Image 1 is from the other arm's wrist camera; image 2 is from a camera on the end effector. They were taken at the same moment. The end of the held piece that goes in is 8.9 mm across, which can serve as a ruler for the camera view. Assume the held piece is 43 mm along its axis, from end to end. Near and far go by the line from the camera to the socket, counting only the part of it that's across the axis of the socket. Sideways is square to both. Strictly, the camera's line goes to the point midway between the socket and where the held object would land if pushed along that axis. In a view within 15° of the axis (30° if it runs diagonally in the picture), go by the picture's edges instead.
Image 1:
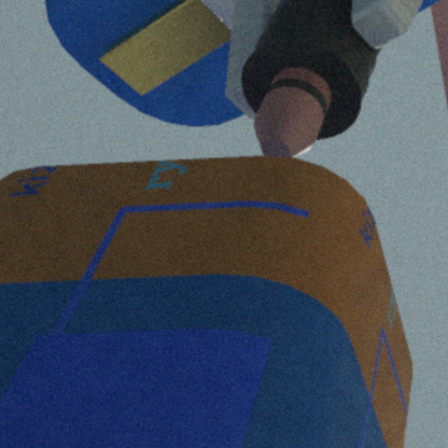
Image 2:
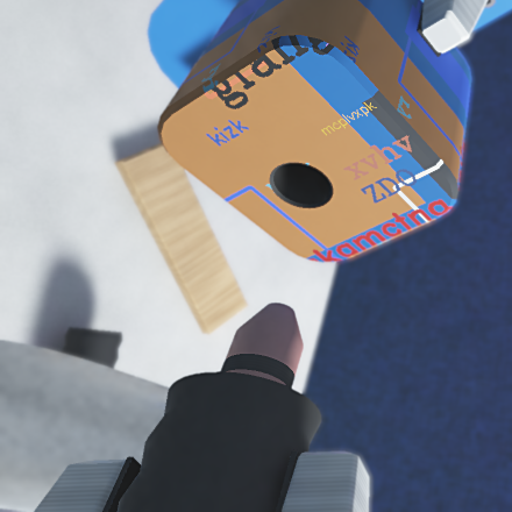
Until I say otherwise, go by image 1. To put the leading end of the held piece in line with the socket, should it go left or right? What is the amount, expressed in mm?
4.6 mm right

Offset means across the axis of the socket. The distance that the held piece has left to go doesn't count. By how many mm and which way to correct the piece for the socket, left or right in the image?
4.6 mm right

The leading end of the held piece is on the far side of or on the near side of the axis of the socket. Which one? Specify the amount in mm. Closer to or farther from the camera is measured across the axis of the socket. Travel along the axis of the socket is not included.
2.8 mm to the far side

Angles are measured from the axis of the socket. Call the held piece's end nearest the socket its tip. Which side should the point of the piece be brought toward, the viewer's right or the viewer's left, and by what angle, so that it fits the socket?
The viewer's right, 2.5°

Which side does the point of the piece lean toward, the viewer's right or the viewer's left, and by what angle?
The viewer's left, 2.5°
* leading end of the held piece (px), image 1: [275, 151]
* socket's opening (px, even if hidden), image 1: [265, 305]
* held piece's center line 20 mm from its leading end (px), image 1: [310, 72]
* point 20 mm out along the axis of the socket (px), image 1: [301, 187]
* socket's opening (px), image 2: [301, 186]
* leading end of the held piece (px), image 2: [280, 310]
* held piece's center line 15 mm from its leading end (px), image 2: [245, 412]
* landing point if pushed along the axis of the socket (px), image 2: [326, 175]
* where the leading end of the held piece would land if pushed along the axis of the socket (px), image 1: [218, 308]
